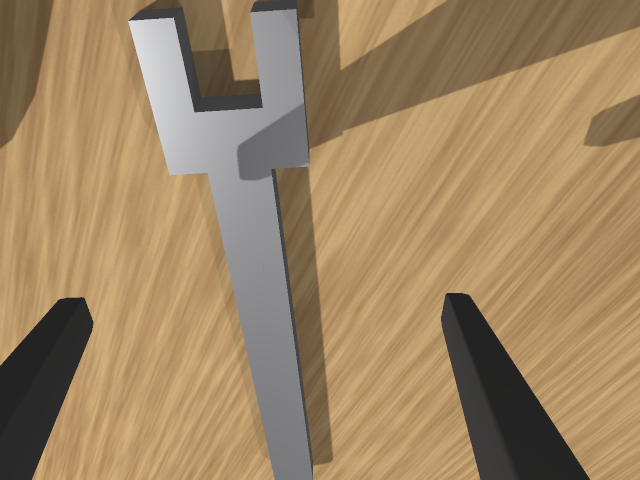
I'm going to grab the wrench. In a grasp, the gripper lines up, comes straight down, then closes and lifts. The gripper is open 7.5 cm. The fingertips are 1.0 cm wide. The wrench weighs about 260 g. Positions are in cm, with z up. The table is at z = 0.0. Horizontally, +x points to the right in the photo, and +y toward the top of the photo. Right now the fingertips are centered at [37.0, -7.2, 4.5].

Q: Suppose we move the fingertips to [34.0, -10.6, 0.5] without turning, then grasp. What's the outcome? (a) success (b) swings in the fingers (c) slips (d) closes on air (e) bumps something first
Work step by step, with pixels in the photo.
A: Open fingertips: [65, 299] and [305, 296]
Their height above the table: 0.5 cm
Way in: clear.
The fingers overlap it by 0.5 cm from their tips.
Width at the pads: 1.5 cm
Once gripped, the pads press on it head-on.
Weight: about 260 g
Center of mass: [265, 303], 0.3 cm horizontally from the middle of where it's gripped
The pads can hold that.
Answer: a
